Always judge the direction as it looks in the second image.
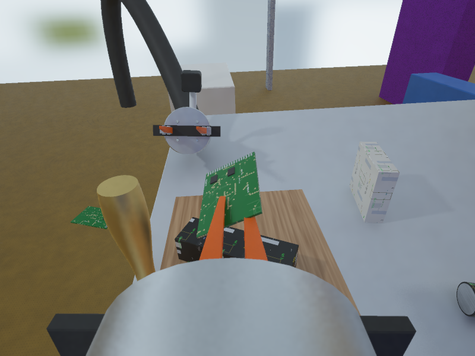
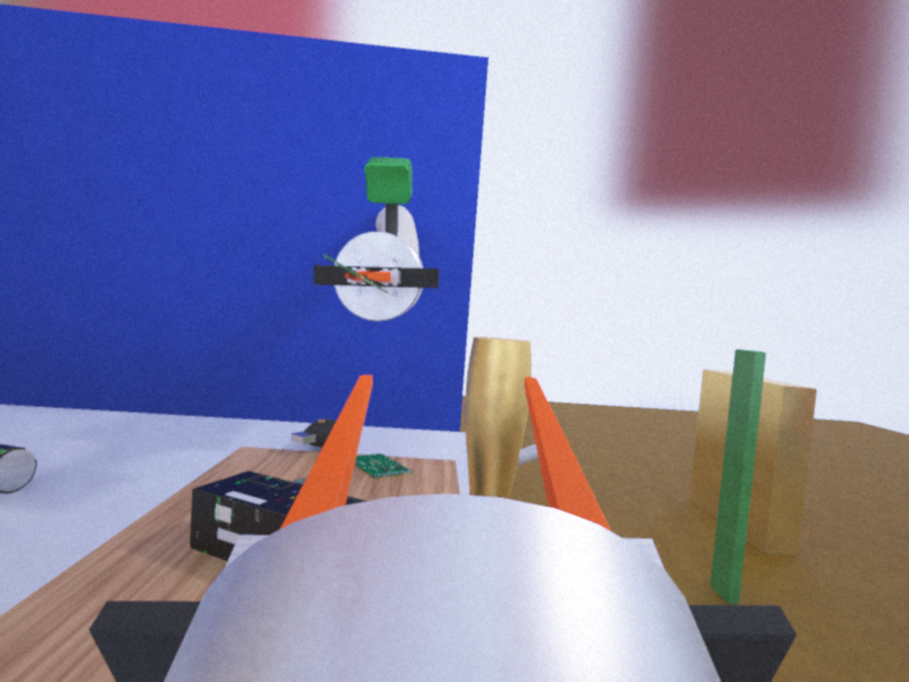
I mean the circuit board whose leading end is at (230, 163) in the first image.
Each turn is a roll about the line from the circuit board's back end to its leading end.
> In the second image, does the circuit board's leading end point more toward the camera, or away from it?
Toward

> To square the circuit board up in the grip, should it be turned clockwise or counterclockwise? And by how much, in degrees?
Counterclockwise, 29°
